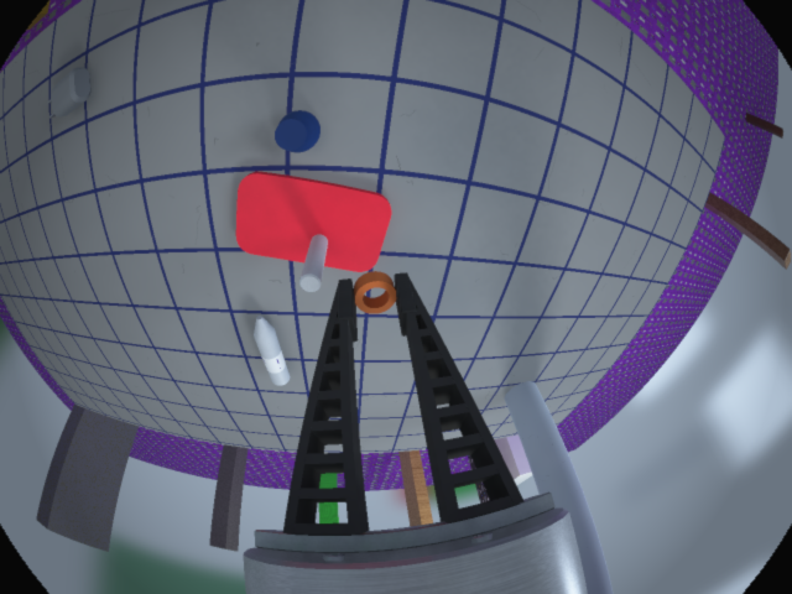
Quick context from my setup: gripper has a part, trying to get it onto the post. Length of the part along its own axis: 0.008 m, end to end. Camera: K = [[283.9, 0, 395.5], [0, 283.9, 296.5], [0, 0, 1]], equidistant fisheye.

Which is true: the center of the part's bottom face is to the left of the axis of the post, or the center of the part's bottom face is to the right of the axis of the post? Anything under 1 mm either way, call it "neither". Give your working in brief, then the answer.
Leading end at x=373, y=287, post at x=310, y=284
Gap along the axis ≈ 6.6 mm
Pushed straight on, it lands at x=372, y=279
Its miss has a component of 62.8 px to the right
Scale that way ≈ 2.01 px/mm
Offset = 62.8 / 2.01 = 31.2 mm
=> Right

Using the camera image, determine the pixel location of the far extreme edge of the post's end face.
x=310, y=291

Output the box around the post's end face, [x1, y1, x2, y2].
[300, 276, 319, 291]

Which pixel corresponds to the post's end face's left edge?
x=300, y=283

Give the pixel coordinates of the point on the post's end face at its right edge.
x=319, y=284

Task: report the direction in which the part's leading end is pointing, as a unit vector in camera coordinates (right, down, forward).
[-0.19, -0.63, 0.75]

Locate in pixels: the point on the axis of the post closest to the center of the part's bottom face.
x=308, y=292

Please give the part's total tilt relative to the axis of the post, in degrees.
4°
